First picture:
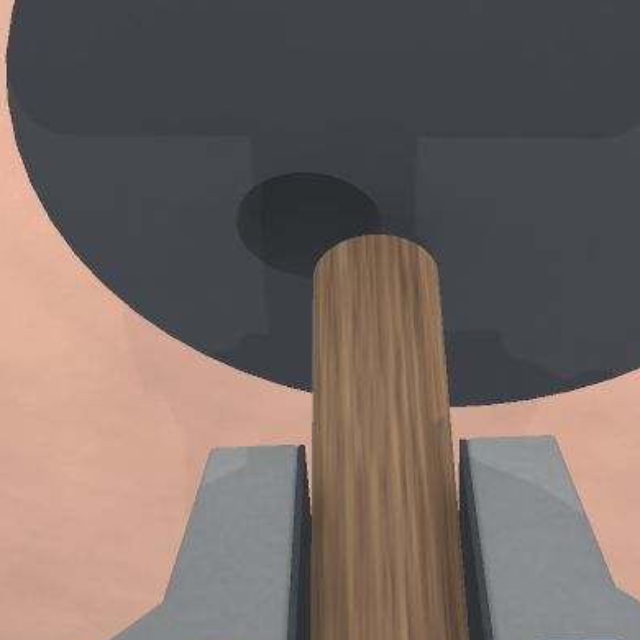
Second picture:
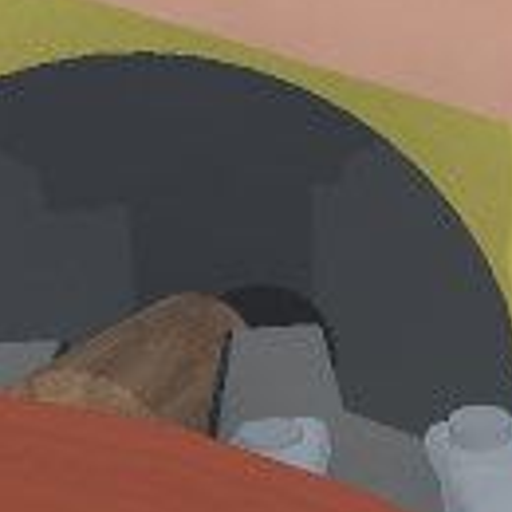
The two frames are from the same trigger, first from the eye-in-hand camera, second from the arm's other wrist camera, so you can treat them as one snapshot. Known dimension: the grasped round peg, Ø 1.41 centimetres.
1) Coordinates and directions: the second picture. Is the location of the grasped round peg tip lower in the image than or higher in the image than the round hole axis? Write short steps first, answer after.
Tip at (193, 354), round hole at (262, 357)
Gap along the axis ≈ 4.7 mm
Pushed straight in, it lands at (195, 350)
Its miss has a component of 7.8 px toward the top of the picture
Scale that way ≈ 8.57 px/mm
Offset = 7.8 / 8.57 = 0.9 mm
=> higher

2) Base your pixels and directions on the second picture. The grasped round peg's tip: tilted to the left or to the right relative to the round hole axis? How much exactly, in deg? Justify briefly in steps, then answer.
Tip at (193, 354)
30 mm back along its center line: (157, 389)
If it were straight, that would be at (180, 383)
The difference has a component of 22.4 px to the left
At about 10.84 px/mm, that's 22.4 / 10.84 = 2.1 mm
Its rear end leans asin(2.1 / 30) = 4° that way, so its tip points to the right
=> 4 degrees right

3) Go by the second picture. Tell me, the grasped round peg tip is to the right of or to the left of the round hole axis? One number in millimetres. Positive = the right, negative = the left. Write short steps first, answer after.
Tip at (193, 354), round hole at (262, 357)
Gap along the axis ≈ 4.7 mm
Pushed straight in, it lands at (195, 350)
Its miss has a component of 67.6 px to the left
Scale that way ≈ 8.68 px/mm
Offset = 67.6 / 8.68 = 7.8 mm
=> -7.8
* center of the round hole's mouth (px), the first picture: (310, 227)
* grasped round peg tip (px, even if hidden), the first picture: (375, 266)
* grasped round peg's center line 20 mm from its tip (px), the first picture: (380, 408)
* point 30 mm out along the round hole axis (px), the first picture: (287, 444)
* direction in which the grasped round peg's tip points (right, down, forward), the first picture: [-0.02, -0.80, 0.59]
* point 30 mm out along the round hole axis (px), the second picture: (263, 386)
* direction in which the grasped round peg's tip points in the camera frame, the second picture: [-0.04, -0.11, 0.99]
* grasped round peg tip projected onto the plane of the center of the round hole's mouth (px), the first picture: (376, 236)

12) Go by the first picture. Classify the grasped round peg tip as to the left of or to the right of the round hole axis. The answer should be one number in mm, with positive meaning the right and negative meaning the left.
7.8
